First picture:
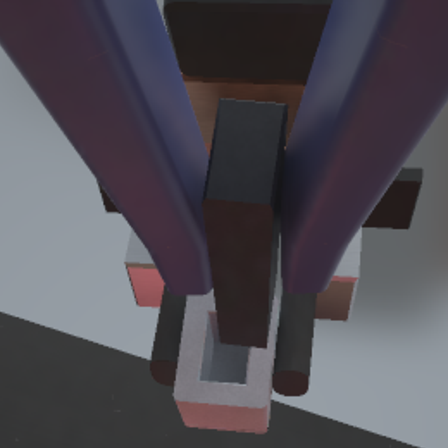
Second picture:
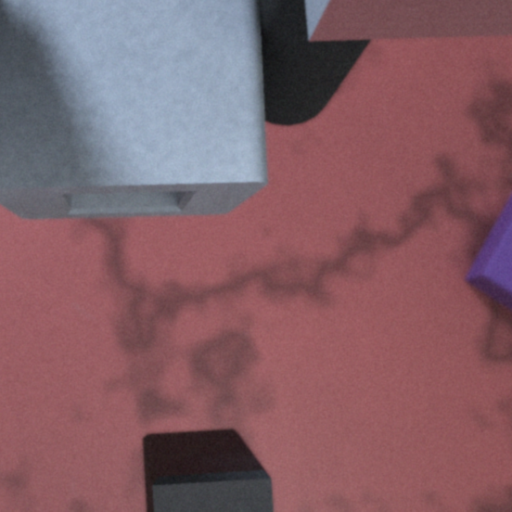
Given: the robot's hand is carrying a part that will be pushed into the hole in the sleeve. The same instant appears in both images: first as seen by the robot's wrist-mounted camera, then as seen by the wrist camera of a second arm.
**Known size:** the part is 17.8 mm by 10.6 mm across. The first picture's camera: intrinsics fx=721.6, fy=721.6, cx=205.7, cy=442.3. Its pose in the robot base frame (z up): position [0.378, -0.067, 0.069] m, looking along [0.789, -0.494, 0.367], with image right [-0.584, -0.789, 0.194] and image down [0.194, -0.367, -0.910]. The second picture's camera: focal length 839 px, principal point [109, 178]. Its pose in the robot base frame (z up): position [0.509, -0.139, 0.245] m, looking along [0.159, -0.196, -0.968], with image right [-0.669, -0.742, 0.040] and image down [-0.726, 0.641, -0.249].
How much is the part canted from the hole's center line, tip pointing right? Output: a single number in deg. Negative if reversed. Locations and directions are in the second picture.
-2
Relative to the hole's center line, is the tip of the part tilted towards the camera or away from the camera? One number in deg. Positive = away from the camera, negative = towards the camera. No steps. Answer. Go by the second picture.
-3
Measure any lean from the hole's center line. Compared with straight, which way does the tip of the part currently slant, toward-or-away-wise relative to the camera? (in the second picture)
Toward the camera
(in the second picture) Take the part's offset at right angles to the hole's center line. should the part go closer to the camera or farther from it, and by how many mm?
closer to the camera, 1.1 mm
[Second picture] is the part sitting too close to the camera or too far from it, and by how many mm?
too far from the camera, 1.1 mm
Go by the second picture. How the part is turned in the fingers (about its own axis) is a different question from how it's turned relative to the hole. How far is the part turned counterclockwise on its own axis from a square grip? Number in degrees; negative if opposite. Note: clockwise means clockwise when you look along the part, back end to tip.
-8
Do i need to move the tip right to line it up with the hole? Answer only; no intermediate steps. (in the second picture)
No
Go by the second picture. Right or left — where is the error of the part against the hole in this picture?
Right
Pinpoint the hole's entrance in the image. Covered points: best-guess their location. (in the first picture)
[226, 347]
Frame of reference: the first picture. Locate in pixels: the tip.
[248, 310]
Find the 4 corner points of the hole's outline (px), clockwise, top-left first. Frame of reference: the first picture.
[208, 312], [252, 315], [245, 383], [199, 379]
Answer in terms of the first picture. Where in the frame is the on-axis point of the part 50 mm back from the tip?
[246, 188]
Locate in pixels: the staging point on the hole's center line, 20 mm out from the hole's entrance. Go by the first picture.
[221, 313]
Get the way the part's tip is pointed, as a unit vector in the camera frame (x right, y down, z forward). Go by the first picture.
[0.07, 0.21, 0.97]
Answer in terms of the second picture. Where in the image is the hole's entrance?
[124, 204]
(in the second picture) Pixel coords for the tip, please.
[199, 450]
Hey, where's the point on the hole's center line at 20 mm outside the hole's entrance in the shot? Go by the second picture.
[129, 405]
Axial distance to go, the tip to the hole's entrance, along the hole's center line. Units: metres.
0.0245 m
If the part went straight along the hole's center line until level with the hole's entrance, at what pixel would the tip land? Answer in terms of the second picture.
[190, 203]
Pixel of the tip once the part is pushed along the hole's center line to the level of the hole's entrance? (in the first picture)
[251, 352]
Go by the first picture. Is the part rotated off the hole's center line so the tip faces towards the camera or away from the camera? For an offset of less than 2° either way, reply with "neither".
Away
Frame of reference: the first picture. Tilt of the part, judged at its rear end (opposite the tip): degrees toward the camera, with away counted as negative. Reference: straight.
4°
